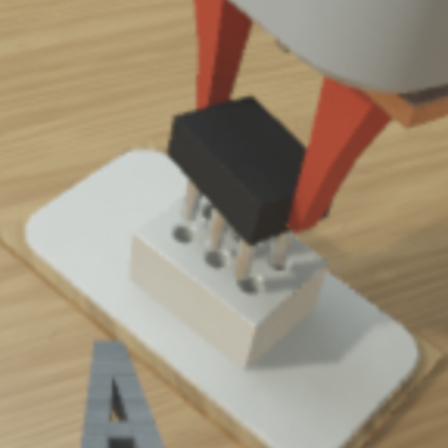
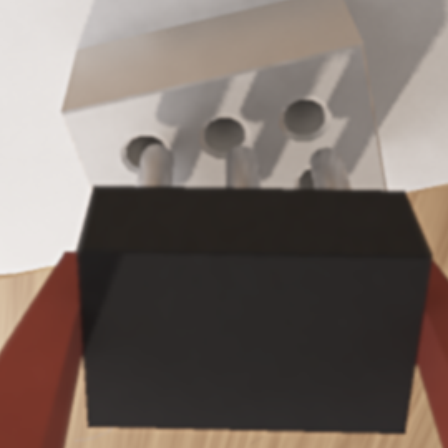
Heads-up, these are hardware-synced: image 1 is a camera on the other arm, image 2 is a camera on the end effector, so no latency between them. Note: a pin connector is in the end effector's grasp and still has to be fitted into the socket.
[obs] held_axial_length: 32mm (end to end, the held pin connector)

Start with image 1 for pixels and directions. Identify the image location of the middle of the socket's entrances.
x=231, y=246

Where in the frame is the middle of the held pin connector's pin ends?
x=231, y=237

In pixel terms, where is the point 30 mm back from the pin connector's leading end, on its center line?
x=254, y=151

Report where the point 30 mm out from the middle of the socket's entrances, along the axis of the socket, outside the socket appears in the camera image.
x=247, y=168

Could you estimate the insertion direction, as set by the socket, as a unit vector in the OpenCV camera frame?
[-0.08, 0.65, 0.76]

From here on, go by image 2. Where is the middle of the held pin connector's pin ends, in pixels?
x=240, y=196

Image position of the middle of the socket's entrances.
x=233, y=170

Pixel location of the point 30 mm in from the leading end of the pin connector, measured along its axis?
x=249, y=337

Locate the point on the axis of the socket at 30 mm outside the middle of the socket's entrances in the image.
x=249, y=316

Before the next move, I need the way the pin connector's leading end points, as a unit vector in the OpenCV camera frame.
[0.02, -0.40, 0.91]

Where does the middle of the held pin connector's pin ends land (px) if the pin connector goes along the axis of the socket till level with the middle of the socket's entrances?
x=238, y=176

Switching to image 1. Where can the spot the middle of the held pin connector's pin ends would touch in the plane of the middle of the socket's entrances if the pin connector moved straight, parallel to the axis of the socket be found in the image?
x=229, y=249

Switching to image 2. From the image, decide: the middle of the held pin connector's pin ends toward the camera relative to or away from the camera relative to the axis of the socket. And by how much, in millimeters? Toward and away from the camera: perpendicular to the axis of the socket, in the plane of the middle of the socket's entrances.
away, 1.3 mm

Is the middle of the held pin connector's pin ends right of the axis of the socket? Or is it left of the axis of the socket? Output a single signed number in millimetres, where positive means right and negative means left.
0.5

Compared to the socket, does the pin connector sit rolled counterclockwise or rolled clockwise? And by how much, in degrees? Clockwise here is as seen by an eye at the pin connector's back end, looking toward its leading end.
clockwise, 14°

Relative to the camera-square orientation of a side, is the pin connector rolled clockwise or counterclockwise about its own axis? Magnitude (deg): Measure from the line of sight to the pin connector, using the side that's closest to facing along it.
clockwise, 5°

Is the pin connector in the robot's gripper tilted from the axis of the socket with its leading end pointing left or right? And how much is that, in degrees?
right, 1°

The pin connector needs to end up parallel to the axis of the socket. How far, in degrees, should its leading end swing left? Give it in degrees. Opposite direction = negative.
1

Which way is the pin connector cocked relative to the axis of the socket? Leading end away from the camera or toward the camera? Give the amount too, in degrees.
away, 6°

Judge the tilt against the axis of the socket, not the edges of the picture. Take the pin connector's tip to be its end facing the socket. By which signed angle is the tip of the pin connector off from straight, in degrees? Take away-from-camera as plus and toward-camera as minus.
+6°
